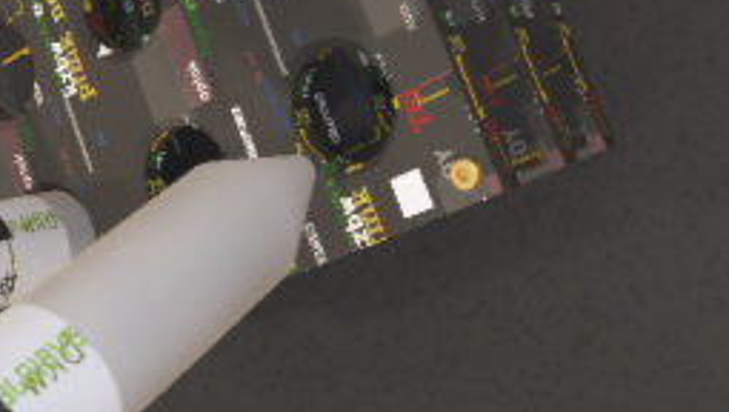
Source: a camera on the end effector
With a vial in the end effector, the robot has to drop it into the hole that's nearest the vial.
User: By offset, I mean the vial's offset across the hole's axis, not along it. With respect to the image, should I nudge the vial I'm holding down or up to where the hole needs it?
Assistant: up

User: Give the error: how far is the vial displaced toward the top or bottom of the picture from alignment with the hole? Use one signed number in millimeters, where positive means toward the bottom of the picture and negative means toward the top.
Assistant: +9 mm

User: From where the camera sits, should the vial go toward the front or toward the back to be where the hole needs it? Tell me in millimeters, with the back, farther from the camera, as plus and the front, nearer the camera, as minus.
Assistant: +7 mm

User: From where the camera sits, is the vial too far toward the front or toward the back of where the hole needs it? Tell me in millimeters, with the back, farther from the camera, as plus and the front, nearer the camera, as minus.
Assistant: -7 mm

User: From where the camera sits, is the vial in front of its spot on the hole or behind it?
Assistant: in front

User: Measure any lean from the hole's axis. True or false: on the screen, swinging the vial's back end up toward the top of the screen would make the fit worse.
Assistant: False

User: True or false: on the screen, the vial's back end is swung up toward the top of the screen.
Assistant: False

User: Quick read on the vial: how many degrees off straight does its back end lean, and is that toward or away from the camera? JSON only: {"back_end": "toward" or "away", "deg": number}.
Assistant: {"back_end": "away", "deg": 5}
